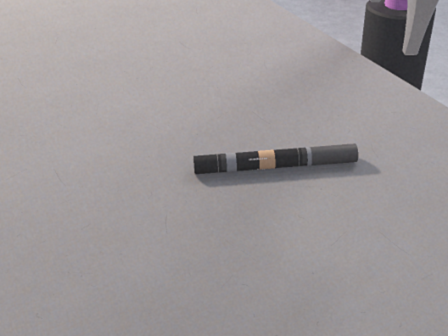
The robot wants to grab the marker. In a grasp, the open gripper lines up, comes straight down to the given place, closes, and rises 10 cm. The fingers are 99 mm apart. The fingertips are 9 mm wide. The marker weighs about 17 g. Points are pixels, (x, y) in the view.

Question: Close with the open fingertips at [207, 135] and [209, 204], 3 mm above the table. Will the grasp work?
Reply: Yes
